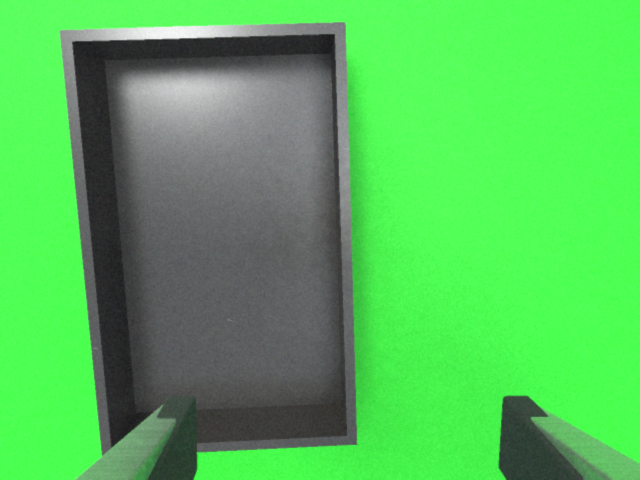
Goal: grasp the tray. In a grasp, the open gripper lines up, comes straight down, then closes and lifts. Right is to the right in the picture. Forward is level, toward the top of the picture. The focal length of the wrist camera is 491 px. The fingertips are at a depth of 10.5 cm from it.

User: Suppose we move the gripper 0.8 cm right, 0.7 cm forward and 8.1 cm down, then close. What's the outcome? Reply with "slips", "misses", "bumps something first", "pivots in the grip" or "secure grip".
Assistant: misses

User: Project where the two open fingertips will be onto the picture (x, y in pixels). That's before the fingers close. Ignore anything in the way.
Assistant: (266, 302) and (437, 302)
